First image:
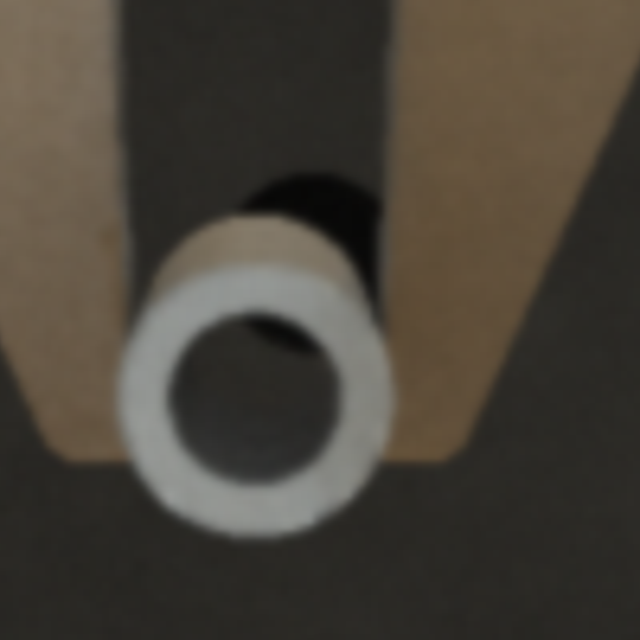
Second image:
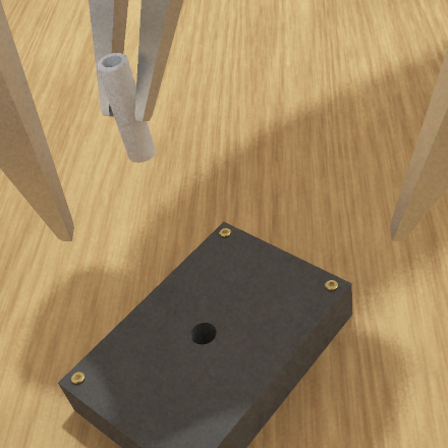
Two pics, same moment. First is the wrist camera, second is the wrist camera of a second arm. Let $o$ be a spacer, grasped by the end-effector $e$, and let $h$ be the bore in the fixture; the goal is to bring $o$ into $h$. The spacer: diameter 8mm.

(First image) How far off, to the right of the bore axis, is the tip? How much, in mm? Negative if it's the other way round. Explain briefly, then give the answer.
Tip at [256, 329], bore at [313, 263]
Gap along the axis ≈ 86.7 mm
Pushed straight in, it lands at [257, 267]
Its miss has a component of 56.1 px to the left
Scale that way ≈ 18.57 px/mm
Offset = 56.1 / 18.57 = 3.0 mm
Final answer: -3.0
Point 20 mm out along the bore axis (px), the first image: [317, 273]
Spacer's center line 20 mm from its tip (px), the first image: [255, 371]
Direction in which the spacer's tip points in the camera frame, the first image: [0.00, -0.07, 1.00]
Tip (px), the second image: [141, 153]
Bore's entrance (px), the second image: [203, 333]
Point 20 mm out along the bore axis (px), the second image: [193, 300]
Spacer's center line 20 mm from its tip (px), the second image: [123, 95]
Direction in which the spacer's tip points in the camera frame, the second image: [0.15, 0.68, 0.72]
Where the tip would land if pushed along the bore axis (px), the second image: [195, 332]
